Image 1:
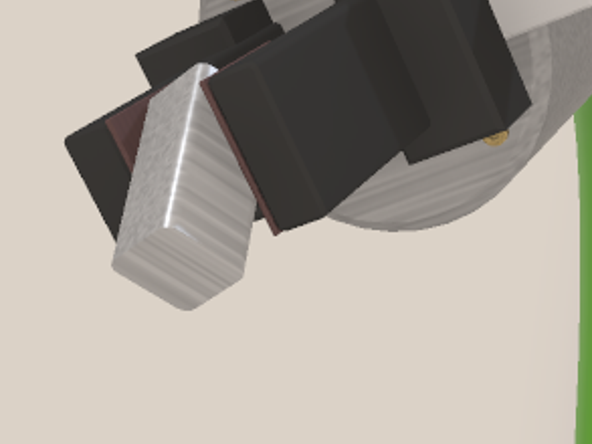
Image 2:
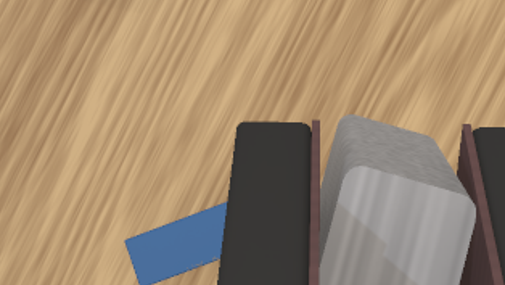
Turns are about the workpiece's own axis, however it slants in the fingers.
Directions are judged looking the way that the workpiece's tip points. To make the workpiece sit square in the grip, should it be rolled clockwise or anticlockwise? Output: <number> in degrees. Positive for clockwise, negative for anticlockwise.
-14
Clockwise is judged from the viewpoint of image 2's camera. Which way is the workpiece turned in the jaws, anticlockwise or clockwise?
Clockwise
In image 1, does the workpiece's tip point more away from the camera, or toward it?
Toward
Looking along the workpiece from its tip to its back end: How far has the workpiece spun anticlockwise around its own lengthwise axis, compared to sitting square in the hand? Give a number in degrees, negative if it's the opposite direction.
14
